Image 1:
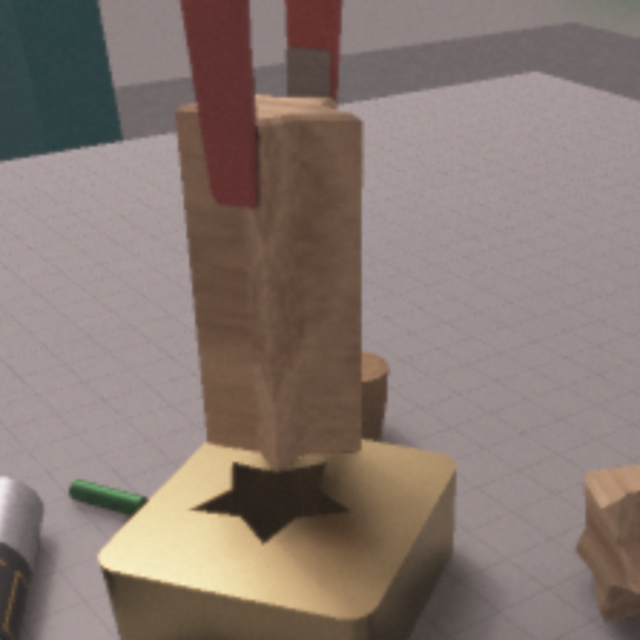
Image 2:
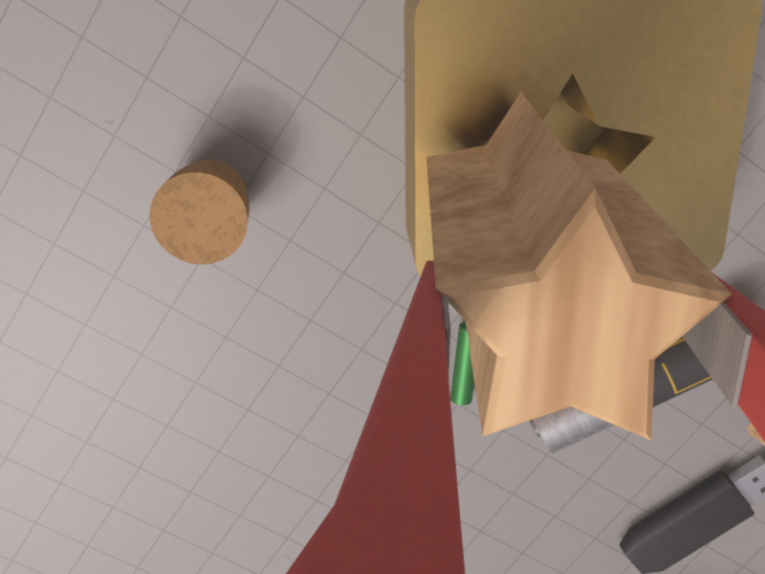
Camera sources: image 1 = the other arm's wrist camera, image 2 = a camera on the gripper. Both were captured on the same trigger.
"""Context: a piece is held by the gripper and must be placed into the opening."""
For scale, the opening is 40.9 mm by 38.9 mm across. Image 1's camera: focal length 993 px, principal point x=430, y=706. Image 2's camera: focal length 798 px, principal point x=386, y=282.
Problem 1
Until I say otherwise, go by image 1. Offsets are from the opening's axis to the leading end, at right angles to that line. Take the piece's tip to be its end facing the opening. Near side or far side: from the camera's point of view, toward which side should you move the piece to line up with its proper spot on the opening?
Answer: Near side
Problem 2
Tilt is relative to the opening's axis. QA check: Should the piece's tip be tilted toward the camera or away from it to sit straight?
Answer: The tip should be tilted 5° away from the camera.
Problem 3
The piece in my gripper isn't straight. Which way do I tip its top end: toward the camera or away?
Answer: Toward the camera.
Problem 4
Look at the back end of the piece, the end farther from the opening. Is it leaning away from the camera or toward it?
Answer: Away
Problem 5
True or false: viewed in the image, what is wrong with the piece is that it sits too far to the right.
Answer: True
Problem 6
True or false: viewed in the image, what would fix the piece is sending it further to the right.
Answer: False
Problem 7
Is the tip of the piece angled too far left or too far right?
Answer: Too far left
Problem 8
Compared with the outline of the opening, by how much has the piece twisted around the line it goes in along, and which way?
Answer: Clockwise, 2°.
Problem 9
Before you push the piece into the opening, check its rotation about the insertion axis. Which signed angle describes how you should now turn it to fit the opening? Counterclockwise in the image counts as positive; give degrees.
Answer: +2°
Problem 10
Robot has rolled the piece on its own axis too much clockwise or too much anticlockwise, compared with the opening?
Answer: clockwise
